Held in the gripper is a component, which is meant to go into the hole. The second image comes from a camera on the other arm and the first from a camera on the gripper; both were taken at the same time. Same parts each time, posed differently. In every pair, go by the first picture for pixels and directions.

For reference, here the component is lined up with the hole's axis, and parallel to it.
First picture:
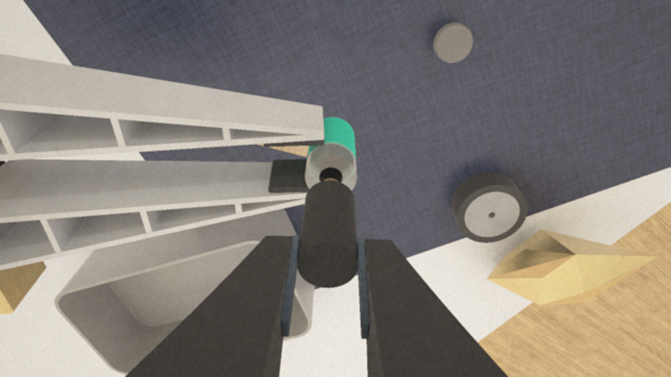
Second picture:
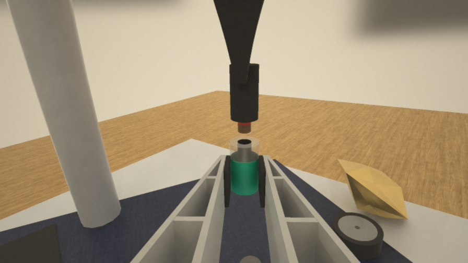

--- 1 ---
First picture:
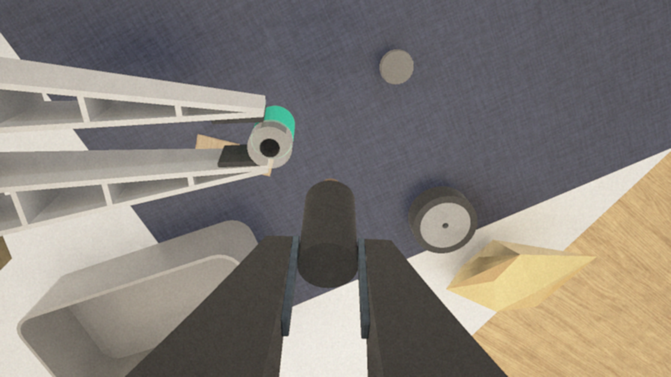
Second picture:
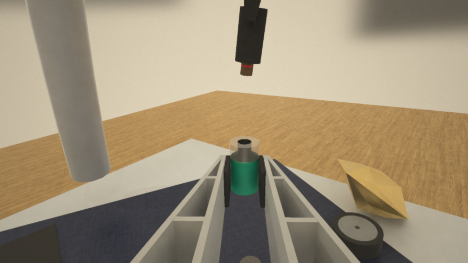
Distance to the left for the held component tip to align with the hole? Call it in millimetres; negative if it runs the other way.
+17

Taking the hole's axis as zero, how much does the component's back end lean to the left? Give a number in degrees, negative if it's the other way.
+2.6

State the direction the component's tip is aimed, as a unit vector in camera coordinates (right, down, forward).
[0.01, -0.54, 0.84]

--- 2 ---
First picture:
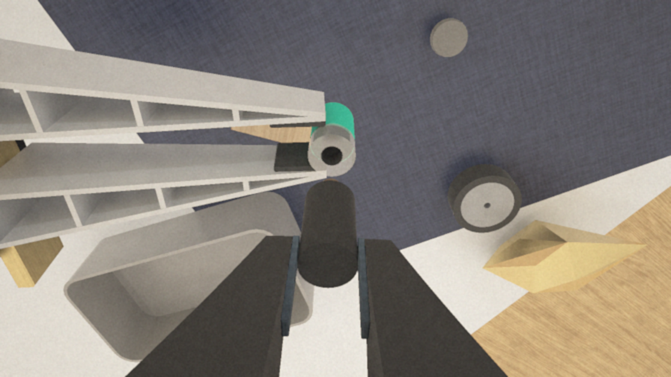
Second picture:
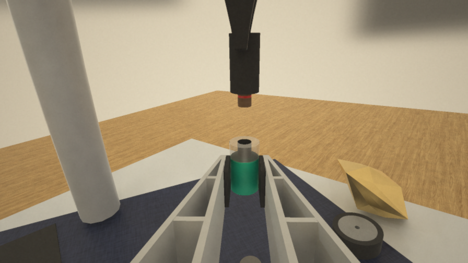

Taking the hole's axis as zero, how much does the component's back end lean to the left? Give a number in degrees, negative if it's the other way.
0.0

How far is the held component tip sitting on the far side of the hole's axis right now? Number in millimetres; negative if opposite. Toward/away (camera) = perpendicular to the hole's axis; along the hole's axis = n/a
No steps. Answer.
0

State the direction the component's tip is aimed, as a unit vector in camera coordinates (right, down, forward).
[0.01, -0.54, 0.84]
